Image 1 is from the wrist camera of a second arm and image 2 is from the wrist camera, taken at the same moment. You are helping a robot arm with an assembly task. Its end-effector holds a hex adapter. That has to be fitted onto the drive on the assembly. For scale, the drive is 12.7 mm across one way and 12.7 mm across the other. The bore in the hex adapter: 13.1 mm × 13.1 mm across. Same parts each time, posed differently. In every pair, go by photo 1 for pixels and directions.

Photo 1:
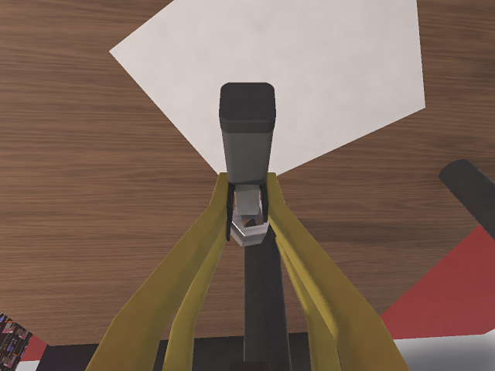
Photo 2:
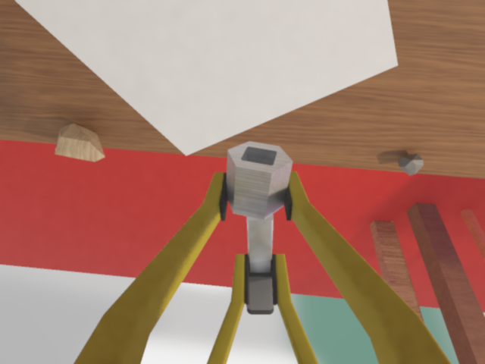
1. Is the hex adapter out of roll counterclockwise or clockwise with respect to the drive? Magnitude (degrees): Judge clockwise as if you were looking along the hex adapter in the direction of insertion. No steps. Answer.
Clockwise, 12 degrees

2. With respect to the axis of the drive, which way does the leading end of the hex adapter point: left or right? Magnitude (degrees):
Right, 6 degrees
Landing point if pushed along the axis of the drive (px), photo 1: (252,210)
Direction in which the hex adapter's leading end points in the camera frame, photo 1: [0.11, -0.47, -0.87]

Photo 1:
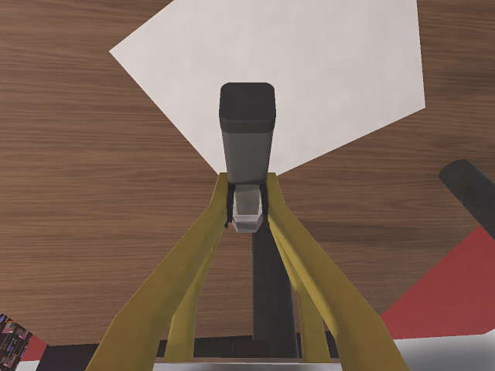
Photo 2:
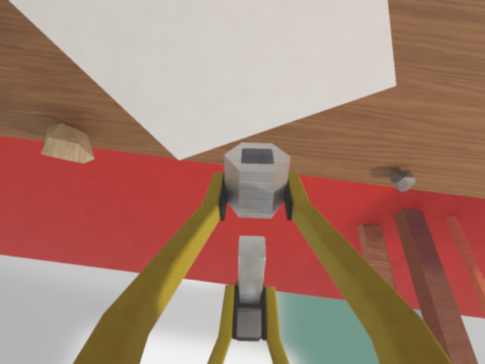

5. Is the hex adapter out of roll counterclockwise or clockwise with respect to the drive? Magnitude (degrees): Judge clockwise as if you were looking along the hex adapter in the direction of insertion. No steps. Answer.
0 degrees

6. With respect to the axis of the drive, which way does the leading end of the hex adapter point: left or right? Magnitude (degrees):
0 degrees
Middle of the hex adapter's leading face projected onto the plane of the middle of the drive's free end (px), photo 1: (246,191)
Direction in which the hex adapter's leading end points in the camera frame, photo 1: [0.00, -0.47, -0.88]
